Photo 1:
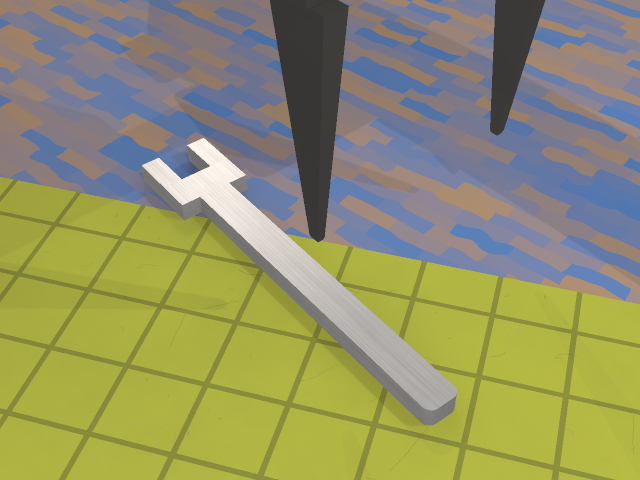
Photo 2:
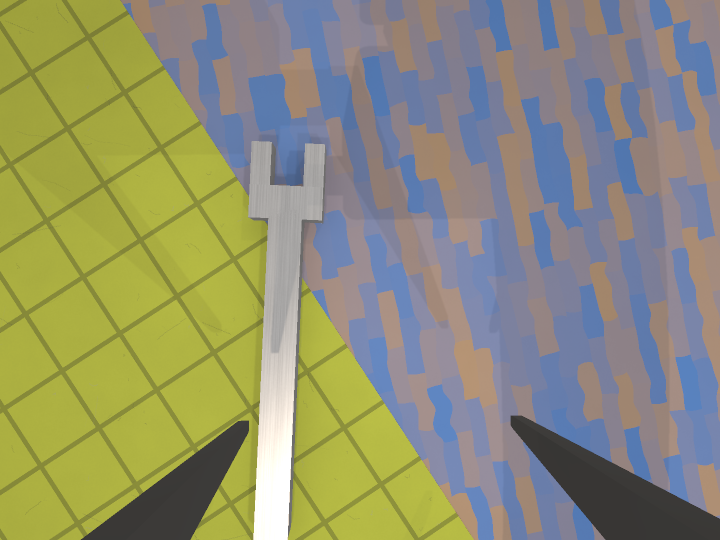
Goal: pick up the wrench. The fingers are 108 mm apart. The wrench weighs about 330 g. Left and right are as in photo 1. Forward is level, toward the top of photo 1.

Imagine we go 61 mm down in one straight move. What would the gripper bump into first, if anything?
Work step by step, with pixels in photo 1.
Path of the gripper's tip: (412, 182) to (404, 278)
Height above the table: 47 mm to -14 mm
After 37 mm, a finger hits the wrench at (324, 300).
Answer: The wrench
